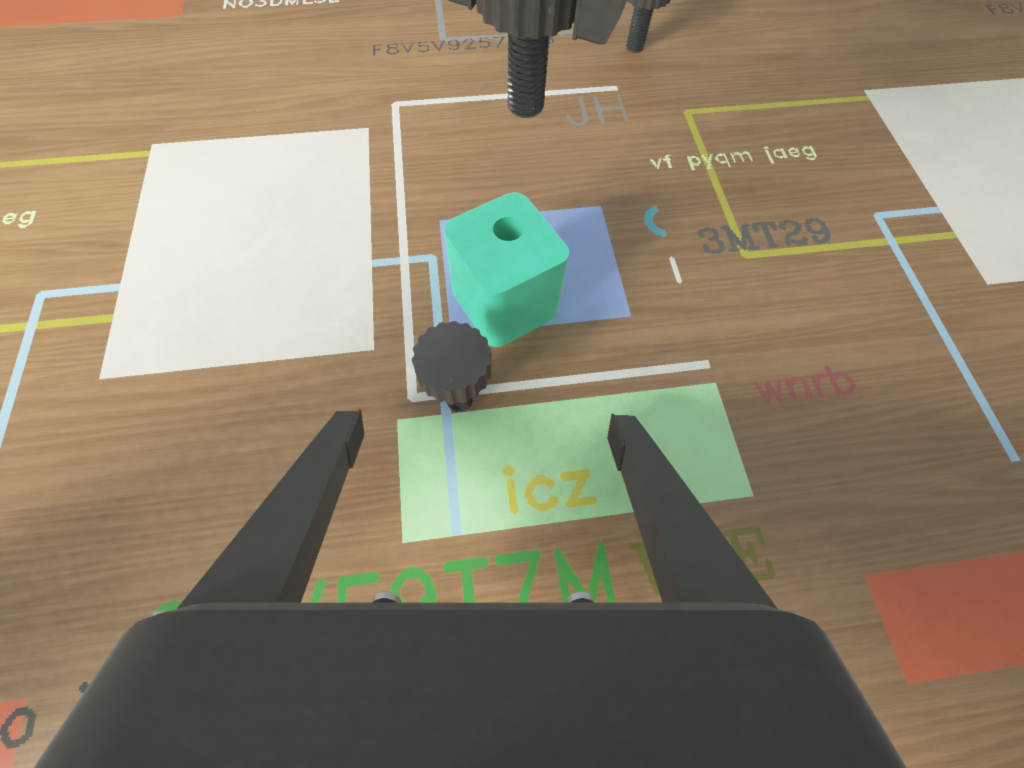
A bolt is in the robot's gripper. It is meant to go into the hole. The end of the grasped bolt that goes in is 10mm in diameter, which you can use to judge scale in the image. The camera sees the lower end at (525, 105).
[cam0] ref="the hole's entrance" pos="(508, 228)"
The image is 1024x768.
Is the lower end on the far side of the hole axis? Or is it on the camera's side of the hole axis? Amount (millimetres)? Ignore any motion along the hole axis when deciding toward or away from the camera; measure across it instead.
far side, 4.0 mm
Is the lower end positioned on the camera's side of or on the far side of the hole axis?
far side
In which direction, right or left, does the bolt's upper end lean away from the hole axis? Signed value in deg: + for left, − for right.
+1
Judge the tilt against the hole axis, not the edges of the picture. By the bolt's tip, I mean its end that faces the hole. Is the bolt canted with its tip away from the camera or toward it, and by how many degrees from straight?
Tip away from the camera, 2°
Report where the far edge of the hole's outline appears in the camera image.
(508, 217)
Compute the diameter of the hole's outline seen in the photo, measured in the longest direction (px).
31 px
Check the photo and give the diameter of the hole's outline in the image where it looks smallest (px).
24 px
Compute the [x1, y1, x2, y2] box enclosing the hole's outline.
[492, 217, 523, 241]
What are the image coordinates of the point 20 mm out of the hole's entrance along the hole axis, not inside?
(509, 183)
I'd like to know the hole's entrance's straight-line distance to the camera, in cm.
17.9 cm
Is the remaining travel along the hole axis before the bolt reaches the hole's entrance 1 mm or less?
no
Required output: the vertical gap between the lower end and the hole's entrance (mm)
42.7 mm
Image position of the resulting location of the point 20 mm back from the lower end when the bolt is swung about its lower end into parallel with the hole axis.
(530, 25)
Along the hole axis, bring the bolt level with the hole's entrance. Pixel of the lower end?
(519, 220)
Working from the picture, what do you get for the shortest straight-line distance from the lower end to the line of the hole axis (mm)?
5.5 mm
